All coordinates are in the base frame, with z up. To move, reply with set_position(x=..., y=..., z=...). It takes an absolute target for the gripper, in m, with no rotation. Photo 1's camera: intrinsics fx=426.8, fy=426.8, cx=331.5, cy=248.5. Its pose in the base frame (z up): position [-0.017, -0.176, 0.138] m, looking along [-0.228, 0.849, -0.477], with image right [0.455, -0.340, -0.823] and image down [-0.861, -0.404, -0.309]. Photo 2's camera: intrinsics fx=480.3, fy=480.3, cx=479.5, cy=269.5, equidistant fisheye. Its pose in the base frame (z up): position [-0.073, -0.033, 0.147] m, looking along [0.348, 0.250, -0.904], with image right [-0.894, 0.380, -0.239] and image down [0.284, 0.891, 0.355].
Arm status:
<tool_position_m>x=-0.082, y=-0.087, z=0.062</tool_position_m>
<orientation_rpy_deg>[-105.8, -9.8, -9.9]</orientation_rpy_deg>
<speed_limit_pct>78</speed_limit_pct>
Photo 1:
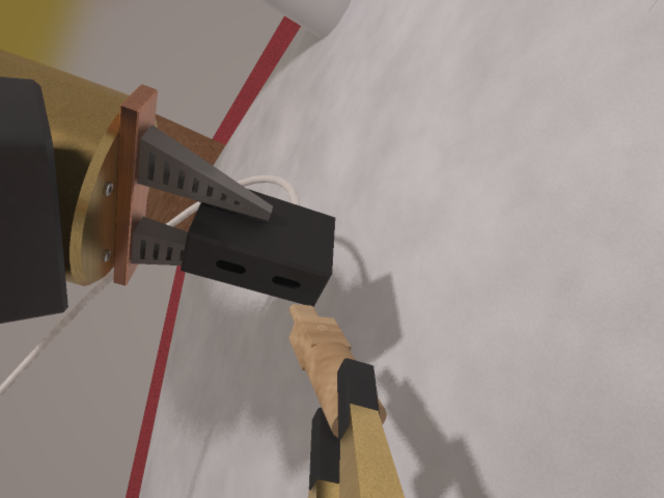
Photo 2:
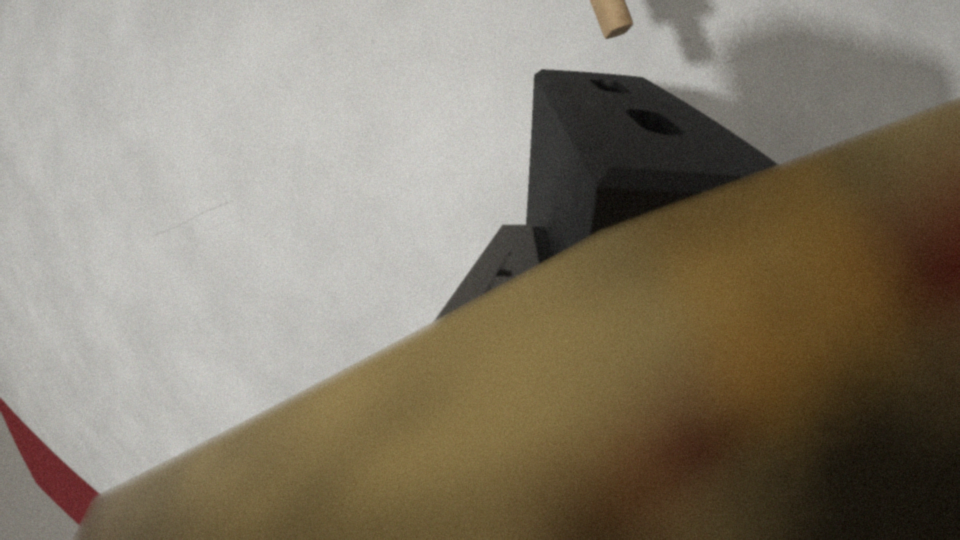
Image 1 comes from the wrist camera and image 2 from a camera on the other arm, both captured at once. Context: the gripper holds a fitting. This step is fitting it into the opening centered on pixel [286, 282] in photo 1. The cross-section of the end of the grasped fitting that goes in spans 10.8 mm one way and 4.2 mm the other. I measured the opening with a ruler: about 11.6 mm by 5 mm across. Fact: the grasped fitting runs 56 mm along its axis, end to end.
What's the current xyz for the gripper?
x=-0.082, y=-0.087, z=0.062
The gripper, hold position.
set_position(x=-0.082, y=-0.087, z=0.062)
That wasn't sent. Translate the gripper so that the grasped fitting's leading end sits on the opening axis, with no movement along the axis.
set_position(x=-0.080, y=-0.086, z=0.071)
